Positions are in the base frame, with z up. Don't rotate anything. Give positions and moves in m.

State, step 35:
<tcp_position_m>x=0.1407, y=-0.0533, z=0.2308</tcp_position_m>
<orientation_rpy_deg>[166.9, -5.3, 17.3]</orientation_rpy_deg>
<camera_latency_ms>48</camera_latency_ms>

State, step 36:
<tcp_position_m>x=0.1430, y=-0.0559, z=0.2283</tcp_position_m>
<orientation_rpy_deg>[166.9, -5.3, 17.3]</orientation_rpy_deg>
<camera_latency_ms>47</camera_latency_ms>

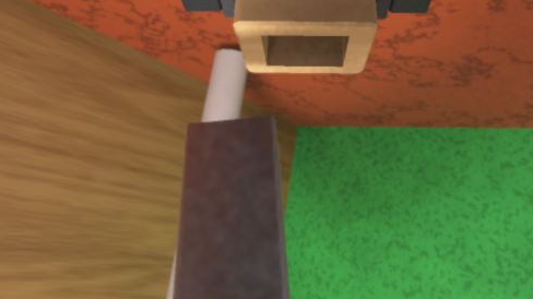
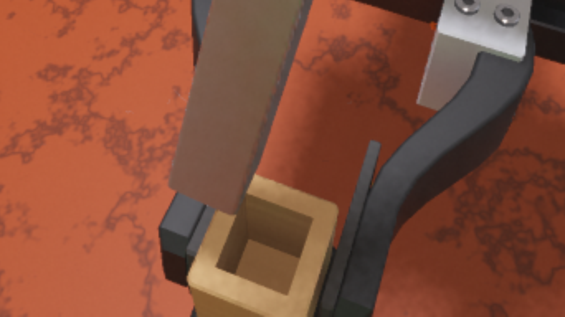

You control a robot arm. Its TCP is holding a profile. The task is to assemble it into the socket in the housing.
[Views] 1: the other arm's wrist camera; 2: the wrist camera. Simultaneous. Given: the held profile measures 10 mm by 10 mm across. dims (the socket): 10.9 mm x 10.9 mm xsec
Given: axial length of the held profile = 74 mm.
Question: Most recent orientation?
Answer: [166.9, -5.3, 17.3]
